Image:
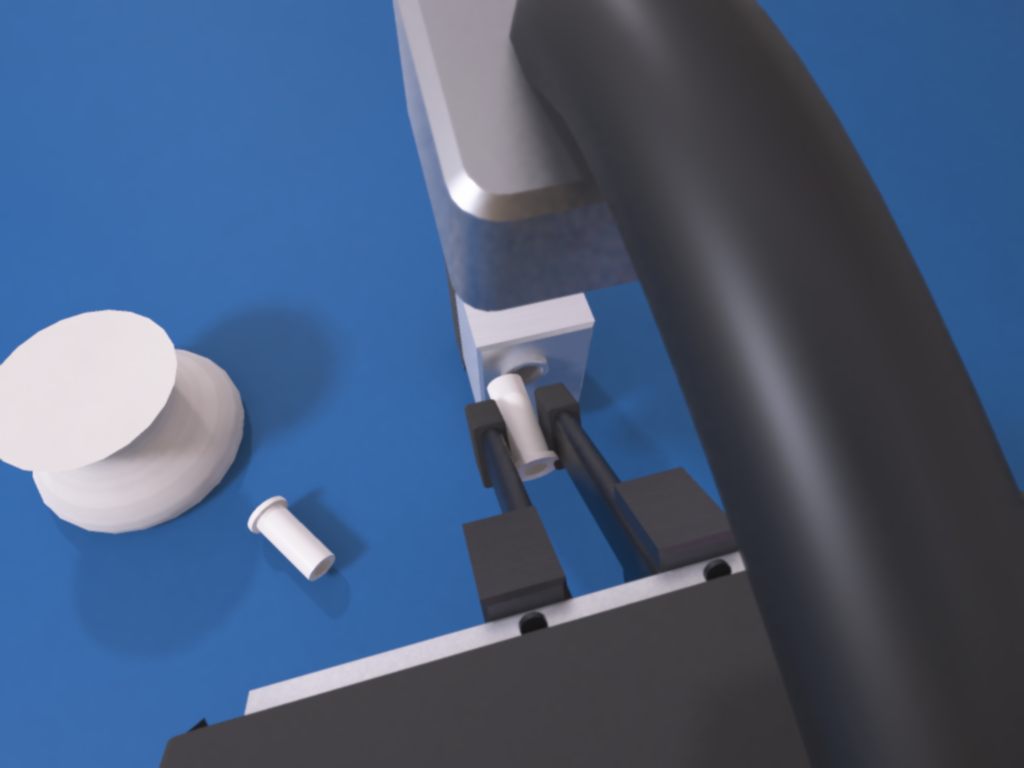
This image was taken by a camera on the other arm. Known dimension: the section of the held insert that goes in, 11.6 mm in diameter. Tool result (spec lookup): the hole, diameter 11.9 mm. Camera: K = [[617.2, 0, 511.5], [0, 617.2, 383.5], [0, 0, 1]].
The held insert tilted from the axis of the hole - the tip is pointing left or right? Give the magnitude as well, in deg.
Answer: 3° left

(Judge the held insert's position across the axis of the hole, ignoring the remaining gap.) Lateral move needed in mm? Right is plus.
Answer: 7.6 mm

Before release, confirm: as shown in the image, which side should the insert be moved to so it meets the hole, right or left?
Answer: Right
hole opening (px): x=526, y=375
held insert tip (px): x=504, y=384
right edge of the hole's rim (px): x=543, y=370
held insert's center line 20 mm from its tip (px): x=524, y=437
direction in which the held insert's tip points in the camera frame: [-0.31, -0.83, 0.47]
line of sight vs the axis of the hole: 61°
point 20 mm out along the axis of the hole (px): x=543, y=428
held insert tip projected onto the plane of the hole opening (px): x=503, y=379
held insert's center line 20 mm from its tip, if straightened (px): x=520, y=438
